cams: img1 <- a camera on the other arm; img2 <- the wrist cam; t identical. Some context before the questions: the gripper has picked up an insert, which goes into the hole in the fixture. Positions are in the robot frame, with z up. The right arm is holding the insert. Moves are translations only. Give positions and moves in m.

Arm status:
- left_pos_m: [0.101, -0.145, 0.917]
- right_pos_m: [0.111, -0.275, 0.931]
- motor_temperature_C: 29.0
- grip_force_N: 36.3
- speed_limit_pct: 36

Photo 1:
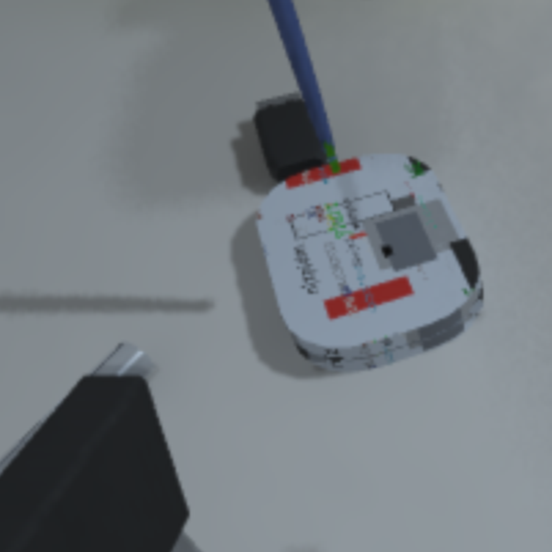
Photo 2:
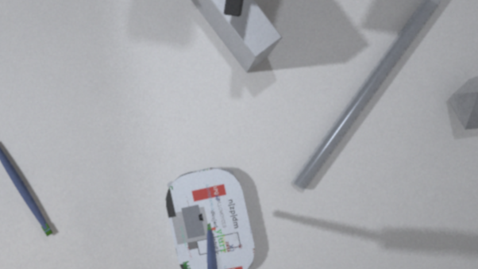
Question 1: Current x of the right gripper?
0.111 m
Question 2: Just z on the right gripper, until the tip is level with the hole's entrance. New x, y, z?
[0.111, -0.275, 0.902]
